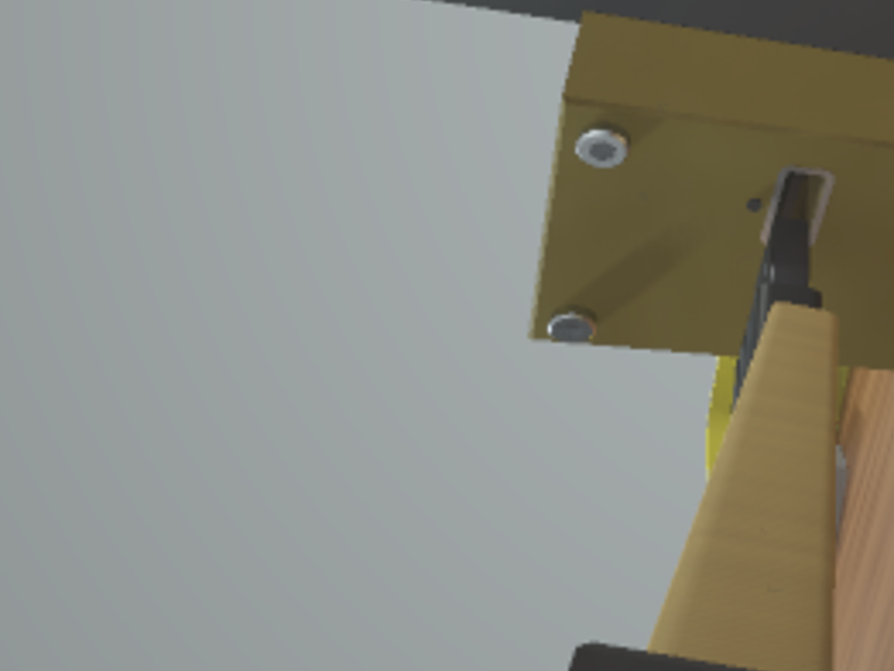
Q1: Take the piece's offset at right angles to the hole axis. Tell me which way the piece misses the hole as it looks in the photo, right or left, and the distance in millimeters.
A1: Left, 1.7 millimeters
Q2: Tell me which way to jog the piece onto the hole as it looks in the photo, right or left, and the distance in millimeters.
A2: Right, 1.7 millimeters
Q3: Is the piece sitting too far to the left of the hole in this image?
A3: Yes
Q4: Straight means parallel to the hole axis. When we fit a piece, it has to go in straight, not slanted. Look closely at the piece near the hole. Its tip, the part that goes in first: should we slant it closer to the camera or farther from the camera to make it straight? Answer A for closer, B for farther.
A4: A
